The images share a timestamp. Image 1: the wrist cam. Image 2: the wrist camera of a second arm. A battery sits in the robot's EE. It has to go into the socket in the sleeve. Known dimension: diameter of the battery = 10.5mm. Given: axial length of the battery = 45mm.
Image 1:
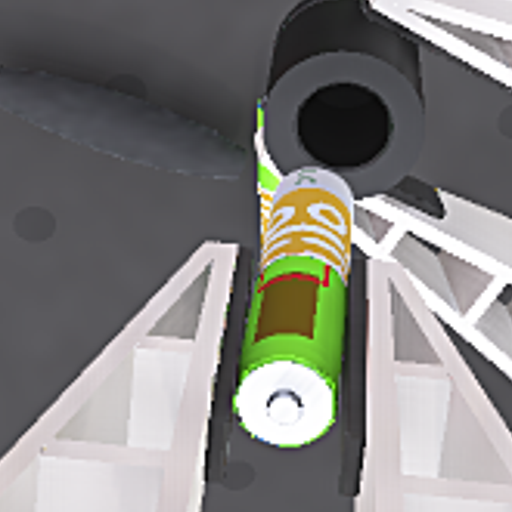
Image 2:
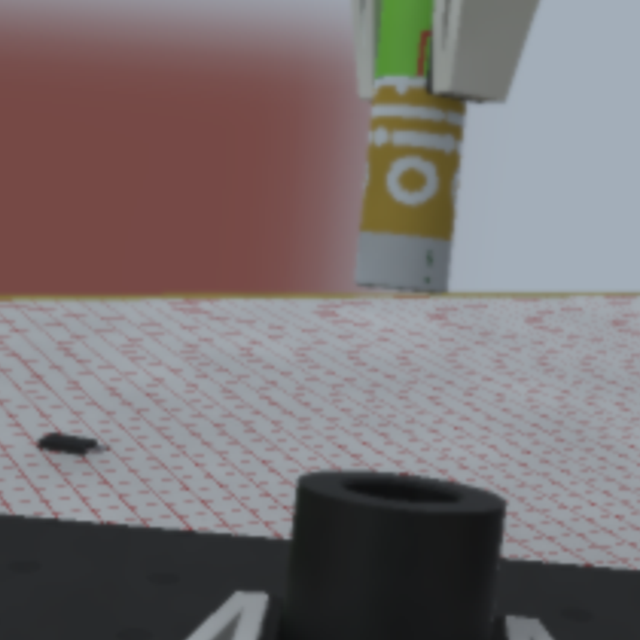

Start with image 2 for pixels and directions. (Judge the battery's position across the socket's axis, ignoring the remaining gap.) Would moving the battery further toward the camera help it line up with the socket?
Yes
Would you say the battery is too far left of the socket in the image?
Yes
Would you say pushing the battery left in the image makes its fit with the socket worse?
Yes
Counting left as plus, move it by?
-3 mm
